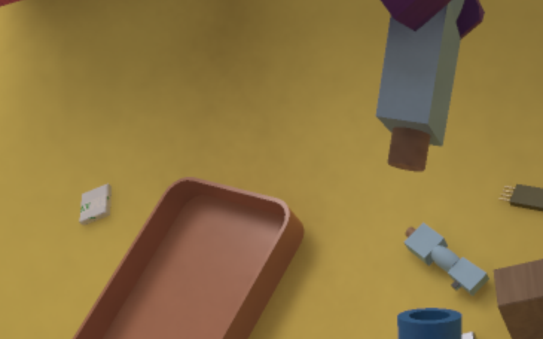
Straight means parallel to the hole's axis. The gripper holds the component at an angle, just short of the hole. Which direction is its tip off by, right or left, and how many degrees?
Left, 11 degrees

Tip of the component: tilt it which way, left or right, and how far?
11° to the right

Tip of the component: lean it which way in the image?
Right

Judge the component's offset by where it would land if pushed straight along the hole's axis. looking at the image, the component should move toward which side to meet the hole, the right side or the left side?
the right side

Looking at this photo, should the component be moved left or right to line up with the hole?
It should be moved right.

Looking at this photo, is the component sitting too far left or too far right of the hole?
It's sitting too far left.

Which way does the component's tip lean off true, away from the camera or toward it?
Toward

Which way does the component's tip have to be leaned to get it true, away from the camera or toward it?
Away

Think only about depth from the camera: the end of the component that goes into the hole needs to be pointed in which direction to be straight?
Away from the camera

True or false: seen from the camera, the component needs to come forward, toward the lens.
True

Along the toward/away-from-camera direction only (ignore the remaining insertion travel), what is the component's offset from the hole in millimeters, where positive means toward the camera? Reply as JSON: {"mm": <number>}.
{"mm": -3.9}

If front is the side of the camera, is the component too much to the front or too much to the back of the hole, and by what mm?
Too much to the back, 3.9 mm.
